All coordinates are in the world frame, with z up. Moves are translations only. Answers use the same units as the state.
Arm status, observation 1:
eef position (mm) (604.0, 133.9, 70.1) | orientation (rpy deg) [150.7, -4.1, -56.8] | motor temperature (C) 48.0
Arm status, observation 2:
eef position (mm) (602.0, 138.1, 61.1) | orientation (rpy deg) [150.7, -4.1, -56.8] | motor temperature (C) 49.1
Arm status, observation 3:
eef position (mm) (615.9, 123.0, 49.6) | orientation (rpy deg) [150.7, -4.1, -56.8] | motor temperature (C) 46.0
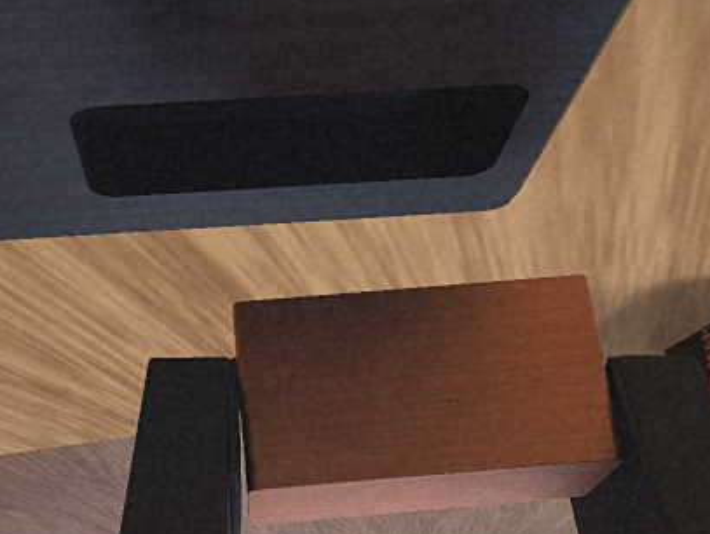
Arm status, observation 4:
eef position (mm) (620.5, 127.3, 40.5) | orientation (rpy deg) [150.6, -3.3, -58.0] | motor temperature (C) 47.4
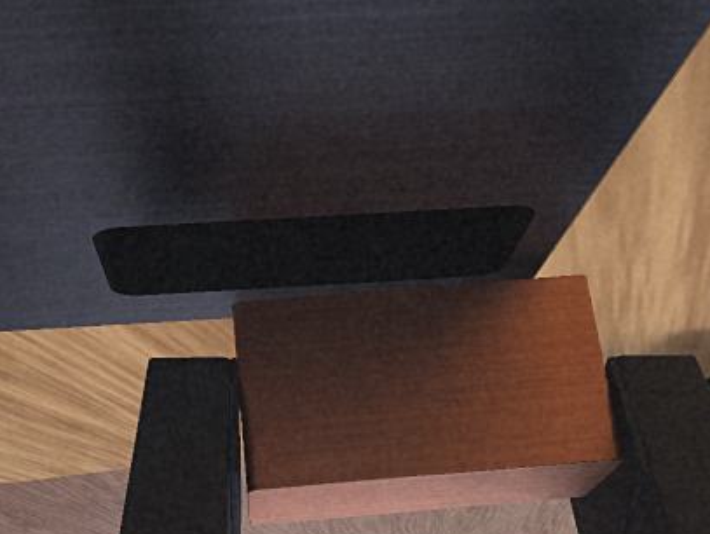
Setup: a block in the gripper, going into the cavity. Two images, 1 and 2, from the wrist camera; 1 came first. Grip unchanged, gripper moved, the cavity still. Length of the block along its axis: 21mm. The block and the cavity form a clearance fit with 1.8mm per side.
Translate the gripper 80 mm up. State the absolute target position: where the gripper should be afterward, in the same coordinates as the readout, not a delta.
(620.5, 127.3, 120.5)

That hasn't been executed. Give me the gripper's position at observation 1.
(604.0, 133.9, 70.1)
